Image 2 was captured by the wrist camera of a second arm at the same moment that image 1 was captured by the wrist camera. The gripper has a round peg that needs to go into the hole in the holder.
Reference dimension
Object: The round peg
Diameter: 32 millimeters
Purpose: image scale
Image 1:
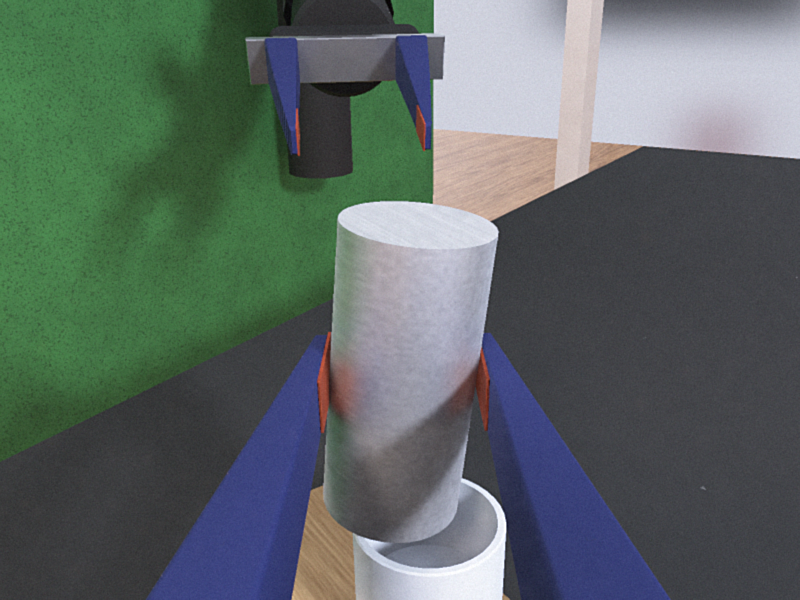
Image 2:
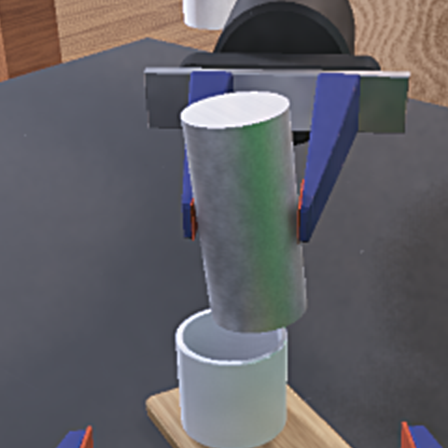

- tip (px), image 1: [390, 495]
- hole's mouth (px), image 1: [428, 518]
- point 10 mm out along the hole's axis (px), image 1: [428, 484]
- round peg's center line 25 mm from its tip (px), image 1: [399, 404]
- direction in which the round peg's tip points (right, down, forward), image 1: [-0.09, 0.91, 0.39]
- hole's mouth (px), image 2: [231, 334]
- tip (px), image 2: [259, 308]
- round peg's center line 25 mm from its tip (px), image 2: [250, 240]
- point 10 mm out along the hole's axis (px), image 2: [231, 308]
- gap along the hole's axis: 8.9 mm
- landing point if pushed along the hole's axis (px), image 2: [259, 331]
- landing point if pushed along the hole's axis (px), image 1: [391, 525]

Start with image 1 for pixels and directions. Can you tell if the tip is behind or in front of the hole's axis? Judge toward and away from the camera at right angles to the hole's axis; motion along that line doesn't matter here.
in front

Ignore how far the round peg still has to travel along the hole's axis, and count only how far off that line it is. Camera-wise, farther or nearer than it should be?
Nearer

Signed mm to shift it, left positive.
-9.1 mm

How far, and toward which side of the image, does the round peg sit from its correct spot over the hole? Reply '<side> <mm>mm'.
left 9.1mm

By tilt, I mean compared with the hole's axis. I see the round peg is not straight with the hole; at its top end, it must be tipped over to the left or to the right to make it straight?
It must be tipped to the left.

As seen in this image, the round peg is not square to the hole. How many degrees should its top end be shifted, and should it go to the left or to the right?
6 degrees, to the left

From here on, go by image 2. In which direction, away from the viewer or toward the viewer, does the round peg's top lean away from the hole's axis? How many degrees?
away, 1 degree
